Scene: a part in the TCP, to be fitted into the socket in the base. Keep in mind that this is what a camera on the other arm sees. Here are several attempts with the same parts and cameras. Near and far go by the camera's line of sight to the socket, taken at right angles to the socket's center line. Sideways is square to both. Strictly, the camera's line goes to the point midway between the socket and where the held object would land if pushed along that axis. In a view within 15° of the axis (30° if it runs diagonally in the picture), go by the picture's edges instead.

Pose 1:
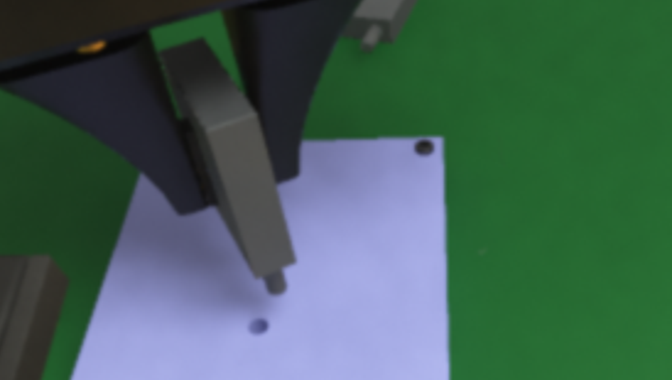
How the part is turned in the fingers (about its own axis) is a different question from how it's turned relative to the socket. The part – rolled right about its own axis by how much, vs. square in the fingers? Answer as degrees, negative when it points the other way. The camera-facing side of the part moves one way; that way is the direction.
2
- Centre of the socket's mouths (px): (263, 298)
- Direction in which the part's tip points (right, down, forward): [0.04, 0.62, 0.79]

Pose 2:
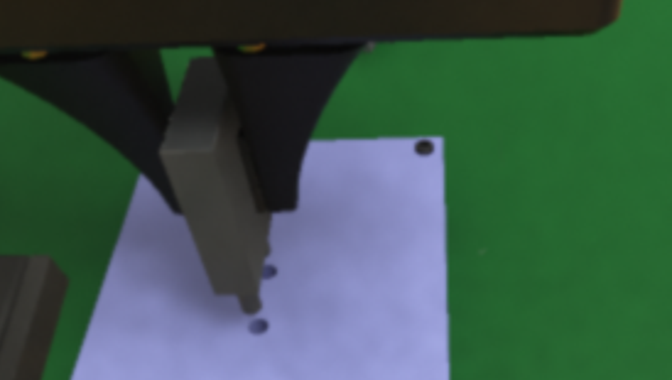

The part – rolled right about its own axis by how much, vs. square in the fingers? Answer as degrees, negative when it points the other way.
0

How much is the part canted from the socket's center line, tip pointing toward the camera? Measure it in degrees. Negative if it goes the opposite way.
0
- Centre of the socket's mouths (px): (263, 298)
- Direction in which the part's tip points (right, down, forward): [0.02, 0.62, 0.79]

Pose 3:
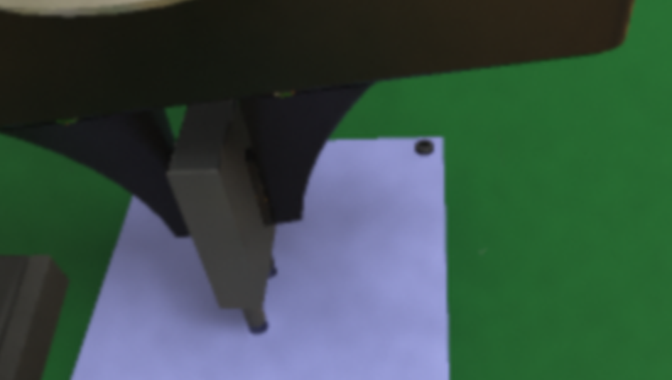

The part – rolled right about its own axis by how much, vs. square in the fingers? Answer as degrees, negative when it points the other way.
-10

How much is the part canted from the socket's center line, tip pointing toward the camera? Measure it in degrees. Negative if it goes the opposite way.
0
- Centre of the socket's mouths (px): (263, 298)
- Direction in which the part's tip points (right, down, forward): [0.02, 0.61, 0.79]

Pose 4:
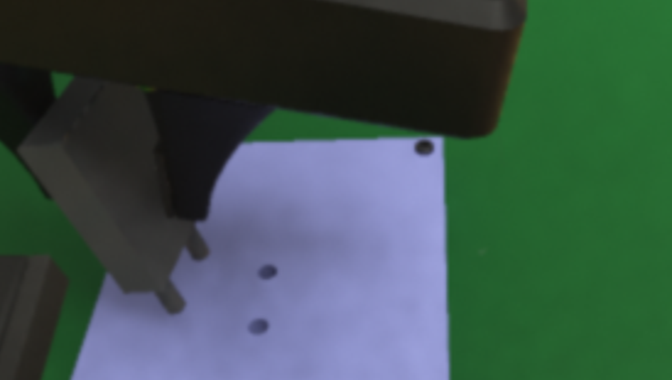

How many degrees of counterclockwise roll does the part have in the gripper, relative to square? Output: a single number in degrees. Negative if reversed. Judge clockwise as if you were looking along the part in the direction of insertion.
-5

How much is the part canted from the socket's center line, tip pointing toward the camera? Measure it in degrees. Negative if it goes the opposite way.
7
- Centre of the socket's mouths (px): (263, 298)
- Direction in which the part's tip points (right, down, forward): [0.21, 0.65, 0.73]

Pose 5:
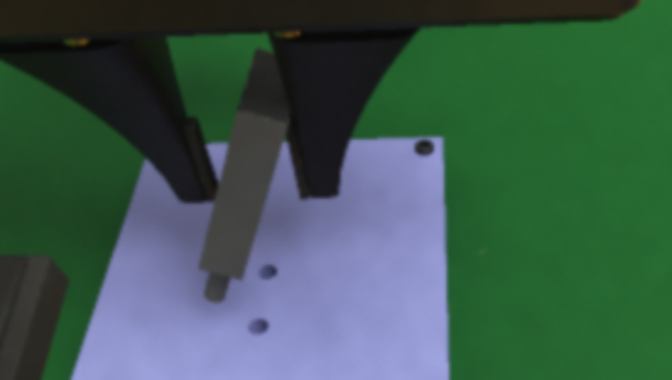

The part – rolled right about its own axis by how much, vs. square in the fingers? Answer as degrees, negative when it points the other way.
2

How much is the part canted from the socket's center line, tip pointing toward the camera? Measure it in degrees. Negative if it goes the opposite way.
1
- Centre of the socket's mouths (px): (263, 298)
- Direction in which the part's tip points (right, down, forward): [-0.37, 0.71, 0.60]

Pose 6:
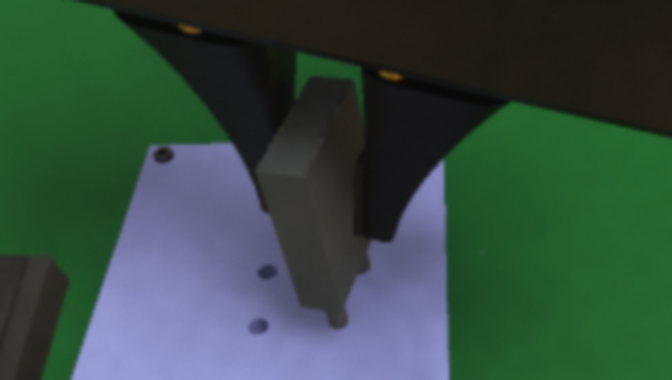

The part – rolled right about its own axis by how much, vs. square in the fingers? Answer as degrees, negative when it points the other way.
0

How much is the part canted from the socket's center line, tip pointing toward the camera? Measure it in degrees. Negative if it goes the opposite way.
1
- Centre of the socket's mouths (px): (263, 298)
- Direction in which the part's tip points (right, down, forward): [0.07, 0.62, 0.78]

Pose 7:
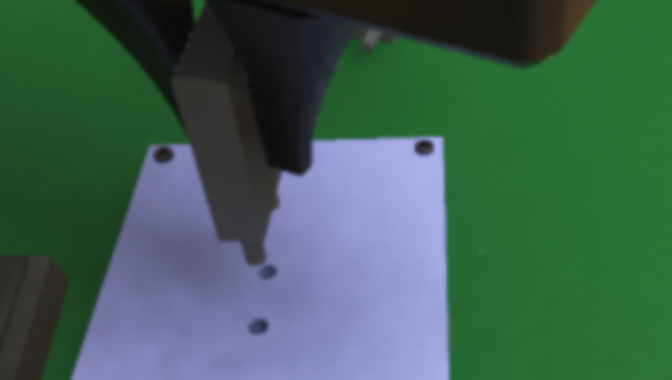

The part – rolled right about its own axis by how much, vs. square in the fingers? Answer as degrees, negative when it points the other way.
24
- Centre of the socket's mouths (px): (263, 298)
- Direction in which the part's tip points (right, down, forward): [-0.02, 0.62, 0.79]
